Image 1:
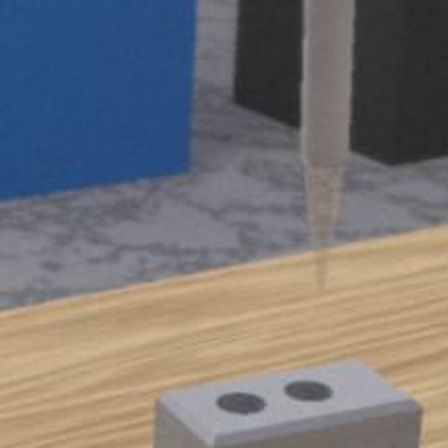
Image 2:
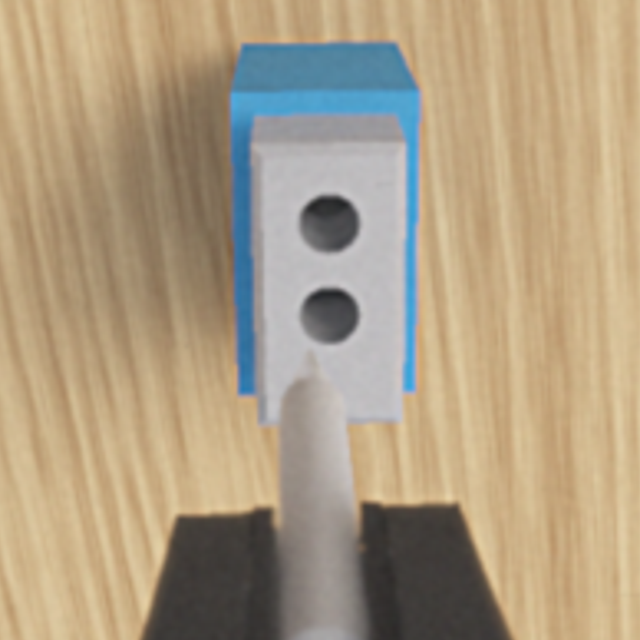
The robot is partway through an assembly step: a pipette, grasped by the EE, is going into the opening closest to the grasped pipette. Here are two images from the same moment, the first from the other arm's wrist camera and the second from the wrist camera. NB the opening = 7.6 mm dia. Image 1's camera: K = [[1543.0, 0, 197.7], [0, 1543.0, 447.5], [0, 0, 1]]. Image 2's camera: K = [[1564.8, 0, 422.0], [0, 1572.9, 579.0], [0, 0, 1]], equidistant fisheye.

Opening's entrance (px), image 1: (308, 391)
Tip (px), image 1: (320, 288)
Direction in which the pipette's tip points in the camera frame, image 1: [0.01, 0.88, 0.48]
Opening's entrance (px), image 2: (329, 315)
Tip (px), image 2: (309, 354)
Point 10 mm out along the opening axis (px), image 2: (331, 342)
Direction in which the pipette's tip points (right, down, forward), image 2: [-0.08, -0.40, 0.91]
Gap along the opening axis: 17.6 mm
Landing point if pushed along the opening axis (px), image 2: (307, 306)
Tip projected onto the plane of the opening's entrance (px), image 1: (310, 399)
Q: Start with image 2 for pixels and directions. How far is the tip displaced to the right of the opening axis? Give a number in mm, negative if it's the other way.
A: -2.6
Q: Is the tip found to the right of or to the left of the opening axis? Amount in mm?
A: 2.6 mm left
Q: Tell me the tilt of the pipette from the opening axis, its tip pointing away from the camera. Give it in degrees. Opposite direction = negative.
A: 4
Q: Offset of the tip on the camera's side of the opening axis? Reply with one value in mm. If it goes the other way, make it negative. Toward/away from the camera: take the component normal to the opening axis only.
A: 1.4
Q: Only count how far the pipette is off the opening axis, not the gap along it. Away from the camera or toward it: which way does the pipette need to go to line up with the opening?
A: away
